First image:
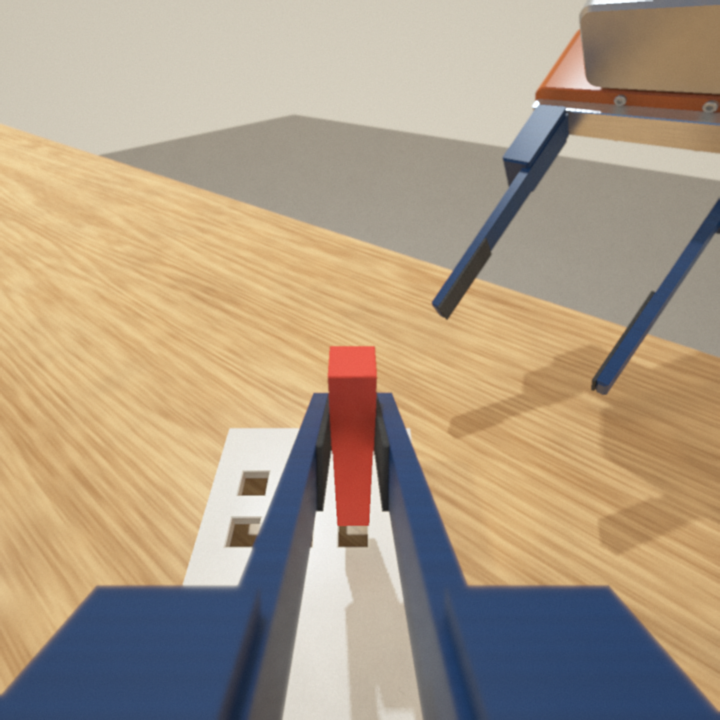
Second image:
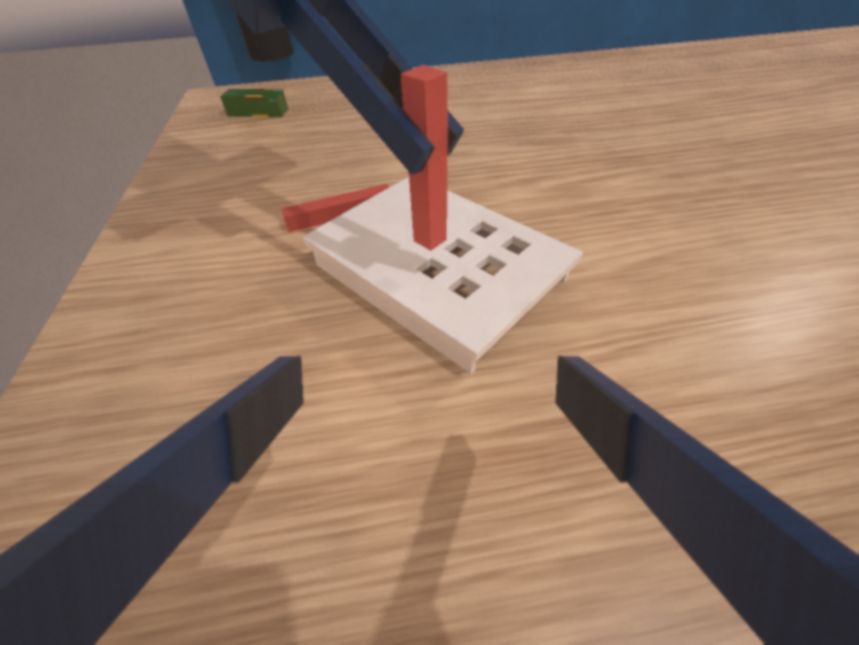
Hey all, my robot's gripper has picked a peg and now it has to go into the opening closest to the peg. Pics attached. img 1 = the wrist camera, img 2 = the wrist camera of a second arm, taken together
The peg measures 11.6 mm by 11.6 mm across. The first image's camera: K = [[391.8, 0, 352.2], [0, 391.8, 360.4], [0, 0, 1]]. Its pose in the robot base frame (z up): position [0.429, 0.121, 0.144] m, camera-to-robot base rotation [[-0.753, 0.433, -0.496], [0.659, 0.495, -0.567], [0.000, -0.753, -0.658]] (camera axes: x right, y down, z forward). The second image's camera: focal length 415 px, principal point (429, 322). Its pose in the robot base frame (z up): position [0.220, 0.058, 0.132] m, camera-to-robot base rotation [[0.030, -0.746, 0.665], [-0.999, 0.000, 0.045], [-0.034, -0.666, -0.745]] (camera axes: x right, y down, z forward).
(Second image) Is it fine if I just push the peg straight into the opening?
Yes. It's lined up and straight, so guide it straight in.
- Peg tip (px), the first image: (353, 510)
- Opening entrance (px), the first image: (353, 531)
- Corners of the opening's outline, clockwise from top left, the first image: (338, 517), (367, 517), (368, 546), (337, 546)
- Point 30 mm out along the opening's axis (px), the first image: (353, 490)
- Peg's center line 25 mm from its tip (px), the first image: (352, 472)
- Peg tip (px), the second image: (430, 241)
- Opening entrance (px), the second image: (431, 267)
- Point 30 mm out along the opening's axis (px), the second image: (429, 217)
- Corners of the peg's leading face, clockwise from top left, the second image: (413, 242), (429, 231), (447, 240), (430, 251)
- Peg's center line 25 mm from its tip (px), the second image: (428, 194)
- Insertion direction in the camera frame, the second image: [0.03, 0.67, 0.75]
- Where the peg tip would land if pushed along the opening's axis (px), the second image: (431, 267)
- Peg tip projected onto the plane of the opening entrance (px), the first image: (353, 531)

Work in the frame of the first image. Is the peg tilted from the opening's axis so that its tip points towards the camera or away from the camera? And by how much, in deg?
0.0°

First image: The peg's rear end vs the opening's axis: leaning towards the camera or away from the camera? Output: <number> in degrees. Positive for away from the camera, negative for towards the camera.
0.0
